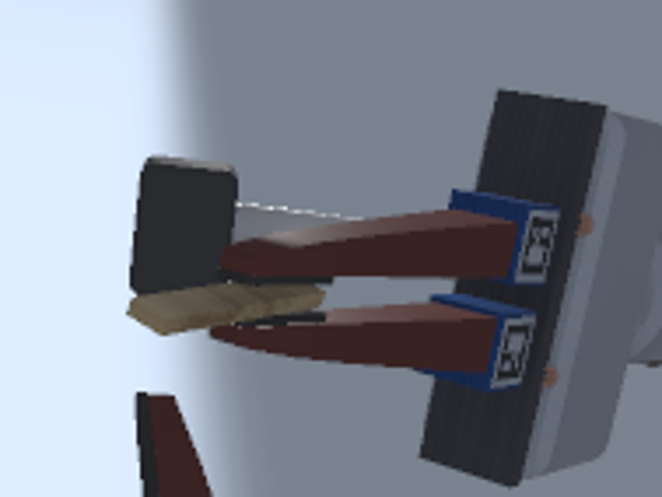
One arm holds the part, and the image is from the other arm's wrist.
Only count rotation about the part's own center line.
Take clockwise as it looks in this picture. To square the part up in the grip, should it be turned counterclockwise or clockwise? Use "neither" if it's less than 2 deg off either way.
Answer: counterclockwise
